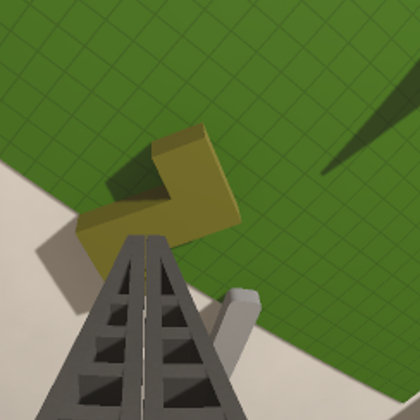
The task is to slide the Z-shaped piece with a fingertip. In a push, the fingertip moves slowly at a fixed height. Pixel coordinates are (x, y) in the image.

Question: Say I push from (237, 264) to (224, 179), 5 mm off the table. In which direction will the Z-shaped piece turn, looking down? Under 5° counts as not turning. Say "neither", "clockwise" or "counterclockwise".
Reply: counterclockwise
